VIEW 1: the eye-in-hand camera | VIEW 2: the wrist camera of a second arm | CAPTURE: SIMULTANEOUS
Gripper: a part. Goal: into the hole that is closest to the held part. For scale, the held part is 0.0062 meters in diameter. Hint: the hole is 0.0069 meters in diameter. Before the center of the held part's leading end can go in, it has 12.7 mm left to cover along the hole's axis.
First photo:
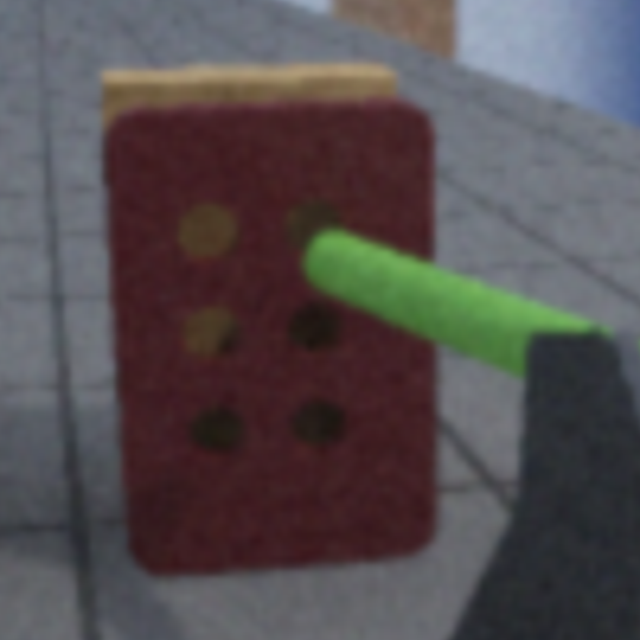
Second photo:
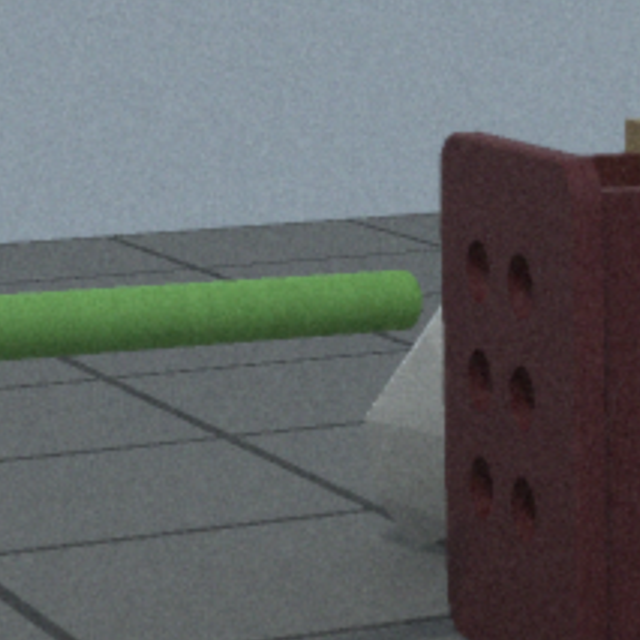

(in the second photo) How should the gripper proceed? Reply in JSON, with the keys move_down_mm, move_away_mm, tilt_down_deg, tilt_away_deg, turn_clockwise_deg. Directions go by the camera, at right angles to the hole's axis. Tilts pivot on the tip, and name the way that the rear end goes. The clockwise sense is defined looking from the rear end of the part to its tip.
{"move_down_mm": -0.5, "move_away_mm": -0.1, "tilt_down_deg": 0, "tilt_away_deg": 16, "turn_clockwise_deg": 0}
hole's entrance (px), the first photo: (313, 229)
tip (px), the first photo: (331, 261)
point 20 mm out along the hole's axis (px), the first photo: (341, 273)
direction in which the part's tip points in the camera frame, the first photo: [-0.48, -0.05, 0.87]
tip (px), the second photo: (407, 299)
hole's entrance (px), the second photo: (520, 286)
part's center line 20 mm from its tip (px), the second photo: (243, 311)
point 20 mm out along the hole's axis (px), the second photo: (339, 299)
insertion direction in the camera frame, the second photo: [0.90, -0.07, 0.43]
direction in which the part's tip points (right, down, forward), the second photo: [0.75, -0.06, 0.66]
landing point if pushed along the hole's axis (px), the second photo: (520, 291)
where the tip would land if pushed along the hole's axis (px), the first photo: (314, 234)
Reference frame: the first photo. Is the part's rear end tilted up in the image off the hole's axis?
yes
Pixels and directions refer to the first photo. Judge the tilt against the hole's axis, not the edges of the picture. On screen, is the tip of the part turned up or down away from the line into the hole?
down
